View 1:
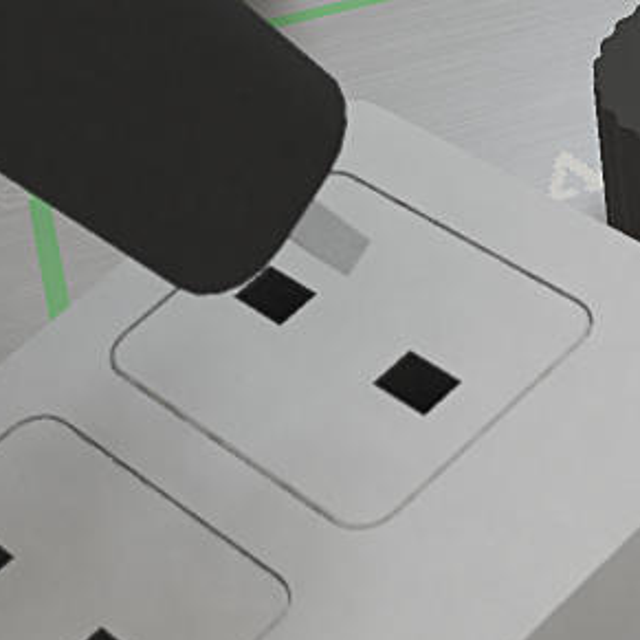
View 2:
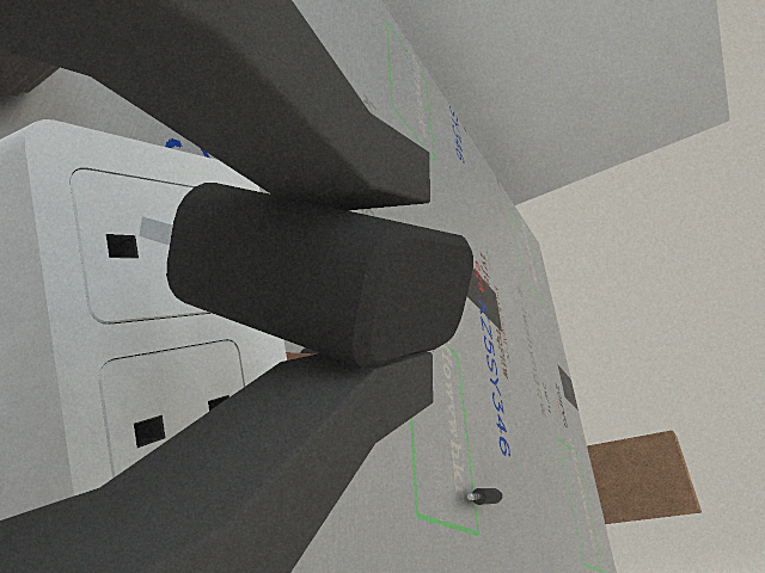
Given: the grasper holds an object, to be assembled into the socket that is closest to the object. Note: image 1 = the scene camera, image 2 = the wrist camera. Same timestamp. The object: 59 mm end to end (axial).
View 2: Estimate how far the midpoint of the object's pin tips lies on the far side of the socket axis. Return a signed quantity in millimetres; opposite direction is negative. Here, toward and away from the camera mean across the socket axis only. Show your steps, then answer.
View 2: tip at [193, 231], socket at [161, 247]
View 1: tip at [270, 205], socket at [344, 337]
Let g be the gap along the axis, d the offset away from view 2's camera, and s the offset downward in view 2
s ≈ -1.7 mm
In view 2 it looks 7.5 mm out along the axis: 0.69 g + 0.73 d + 0.01 s = 7.5
In view 1 it looks 14.7 mm out along the axis: 0.72 g - 0.51 d - 0.47 s = 14.7
Solving: g = 15.9 mm, d = -4.8 mm
Answer: -4.8
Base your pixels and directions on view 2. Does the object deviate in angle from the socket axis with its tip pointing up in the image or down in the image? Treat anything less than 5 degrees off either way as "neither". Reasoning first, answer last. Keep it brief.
Tip at [193, 231]
50 mm back along its center line: [386, 285]
If it were straight, that would be at [392, 172]
The difference has a component of 105.2 px down in the image
At about 5.48 px/mm, that's 105.2 / 5.48 = 19.2 mm
Its back end leans asin(19.2 / 50) = 23° that way, so its tip points up in the image
Answer: up
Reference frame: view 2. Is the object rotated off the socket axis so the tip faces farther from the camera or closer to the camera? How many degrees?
farther, 8 degrees
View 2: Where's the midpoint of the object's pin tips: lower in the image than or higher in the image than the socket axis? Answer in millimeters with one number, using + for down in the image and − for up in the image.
-1.7
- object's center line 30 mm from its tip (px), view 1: [74, 61]
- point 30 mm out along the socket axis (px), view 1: [257, 118]
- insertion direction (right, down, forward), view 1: [0.23, 0.61, 0.76]
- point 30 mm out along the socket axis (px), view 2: [257, 220]
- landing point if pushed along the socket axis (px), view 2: [144, 245]
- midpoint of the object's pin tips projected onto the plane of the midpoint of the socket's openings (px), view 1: [314, 315]
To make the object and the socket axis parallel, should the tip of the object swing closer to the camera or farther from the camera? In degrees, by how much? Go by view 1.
closer, 10 degrees
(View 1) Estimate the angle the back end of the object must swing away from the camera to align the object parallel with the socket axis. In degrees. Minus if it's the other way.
+10
